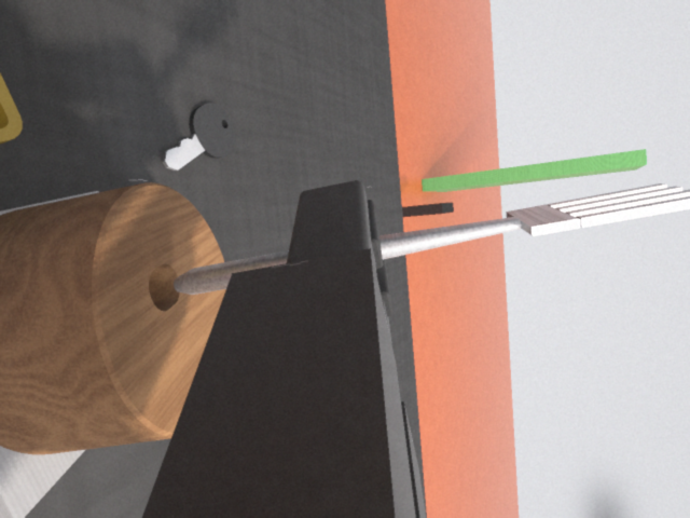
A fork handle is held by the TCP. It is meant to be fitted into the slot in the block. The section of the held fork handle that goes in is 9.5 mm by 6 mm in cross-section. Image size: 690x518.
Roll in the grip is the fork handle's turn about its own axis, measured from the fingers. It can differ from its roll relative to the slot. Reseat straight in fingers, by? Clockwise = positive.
-19°
